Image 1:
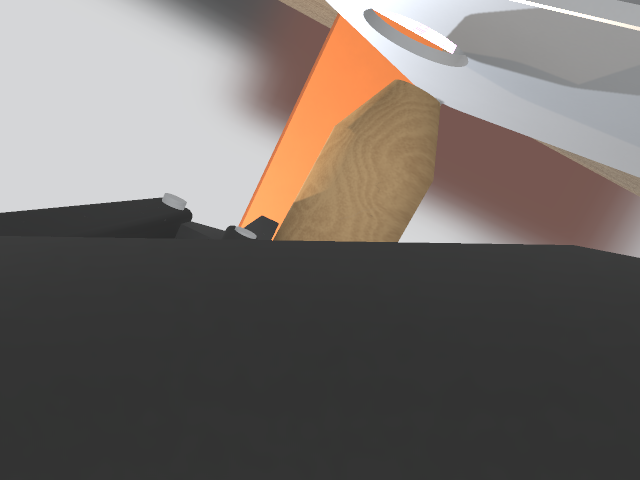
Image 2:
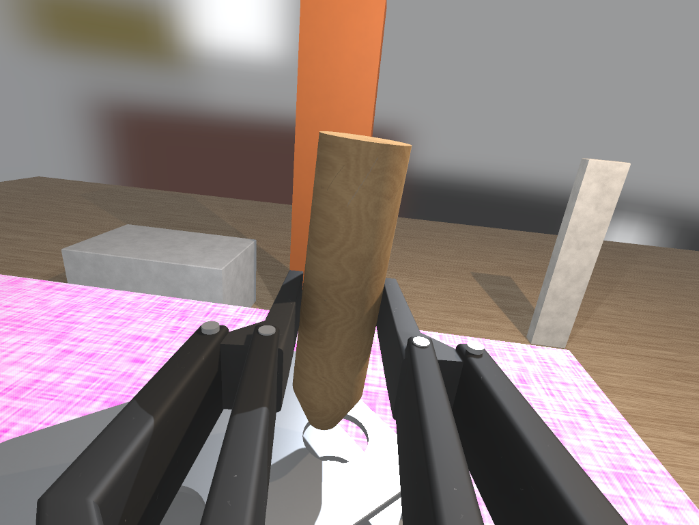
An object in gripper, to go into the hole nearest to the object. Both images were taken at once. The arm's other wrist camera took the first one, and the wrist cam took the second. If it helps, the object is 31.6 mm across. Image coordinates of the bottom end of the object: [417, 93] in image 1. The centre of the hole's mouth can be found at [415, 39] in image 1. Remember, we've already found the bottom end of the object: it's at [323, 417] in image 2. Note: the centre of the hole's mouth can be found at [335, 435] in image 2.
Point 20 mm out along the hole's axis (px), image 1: [382, 105]
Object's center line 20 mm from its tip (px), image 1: [381, 157]
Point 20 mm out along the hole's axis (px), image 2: [339, 402]
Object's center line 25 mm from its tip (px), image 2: [329, 374]
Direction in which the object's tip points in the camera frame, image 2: [-0.14, 0.91, 0.38]
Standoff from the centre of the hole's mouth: 13.1 mm
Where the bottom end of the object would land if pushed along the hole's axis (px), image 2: [321, 439]
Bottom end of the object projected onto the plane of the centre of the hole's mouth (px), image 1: [439, 48]
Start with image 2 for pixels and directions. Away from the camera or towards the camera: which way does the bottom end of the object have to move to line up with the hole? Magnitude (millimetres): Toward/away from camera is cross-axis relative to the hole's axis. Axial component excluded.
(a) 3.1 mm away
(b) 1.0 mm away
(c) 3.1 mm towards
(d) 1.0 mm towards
a
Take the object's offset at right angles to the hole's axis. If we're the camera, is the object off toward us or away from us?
toward us
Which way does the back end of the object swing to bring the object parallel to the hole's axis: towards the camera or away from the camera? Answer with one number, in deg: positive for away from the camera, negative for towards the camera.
1
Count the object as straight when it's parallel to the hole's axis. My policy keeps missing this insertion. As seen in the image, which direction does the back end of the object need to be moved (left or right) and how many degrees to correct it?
Left, 3 degrees
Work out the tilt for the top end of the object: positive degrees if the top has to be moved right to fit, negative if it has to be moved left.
-3°
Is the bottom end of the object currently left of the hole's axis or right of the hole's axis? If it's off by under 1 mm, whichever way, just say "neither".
Left
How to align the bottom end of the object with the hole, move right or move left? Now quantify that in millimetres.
6.8 mm right
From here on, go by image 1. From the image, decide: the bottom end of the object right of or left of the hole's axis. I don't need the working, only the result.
Right
